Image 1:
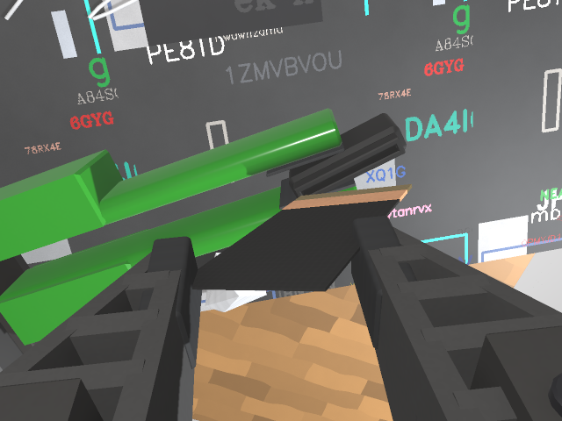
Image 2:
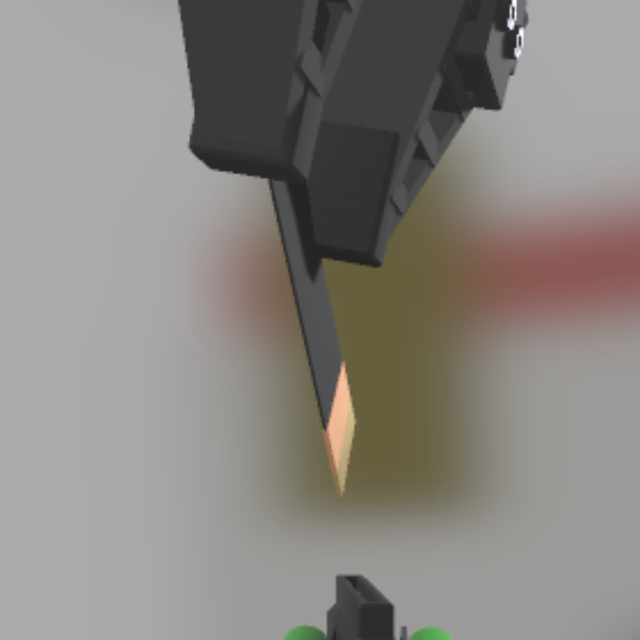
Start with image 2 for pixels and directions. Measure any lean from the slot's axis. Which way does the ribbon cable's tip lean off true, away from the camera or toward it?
Away

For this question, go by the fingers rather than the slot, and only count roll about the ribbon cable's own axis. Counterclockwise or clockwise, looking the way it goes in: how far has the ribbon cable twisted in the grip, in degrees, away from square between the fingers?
counterclockwise, 9 degrees

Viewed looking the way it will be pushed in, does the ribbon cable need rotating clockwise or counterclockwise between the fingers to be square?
clockwise

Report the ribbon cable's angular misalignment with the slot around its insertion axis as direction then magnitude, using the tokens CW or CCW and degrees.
CW 13

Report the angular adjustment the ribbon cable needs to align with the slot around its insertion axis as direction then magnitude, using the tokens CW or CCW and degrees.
CCW 13

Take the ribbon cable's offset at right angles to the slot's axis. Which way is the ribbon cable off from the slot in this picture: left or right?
left

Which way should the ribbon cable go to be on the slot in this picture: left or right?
right

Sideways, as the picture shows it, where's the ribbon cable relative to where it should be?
Too far left

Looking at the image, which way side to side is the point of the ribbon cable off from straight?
Right

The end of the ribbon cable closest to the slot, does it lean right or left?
It leans right.

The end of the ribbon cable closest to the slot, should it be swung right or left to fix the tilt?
It should be swung left.
